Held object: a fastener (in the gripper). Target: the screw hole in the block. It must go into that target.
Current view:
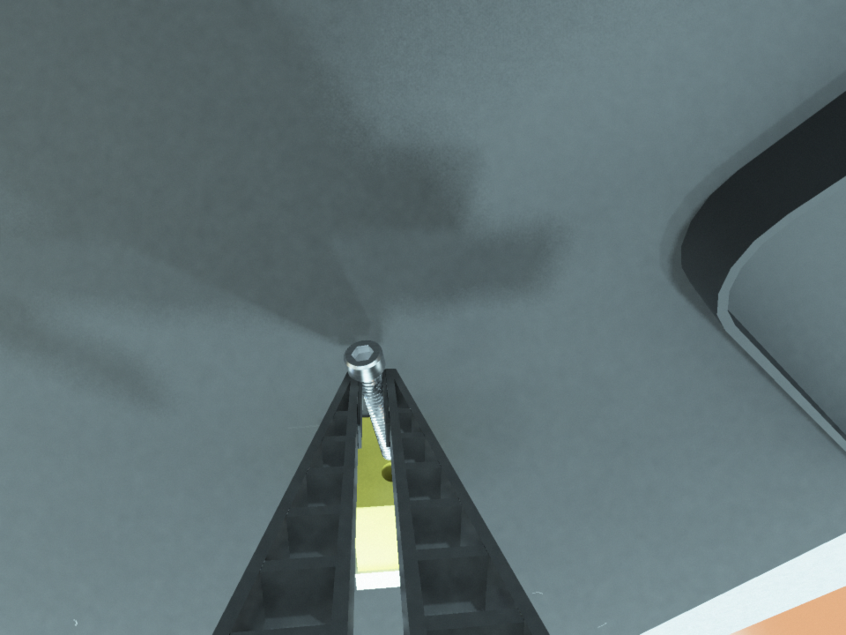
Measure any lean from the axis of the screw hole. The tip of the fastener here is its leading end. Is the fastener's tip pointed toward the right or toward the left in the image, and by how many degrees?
Toward the right, 9°
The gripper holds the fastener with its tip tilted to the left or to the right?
The tip is tilted to the right.
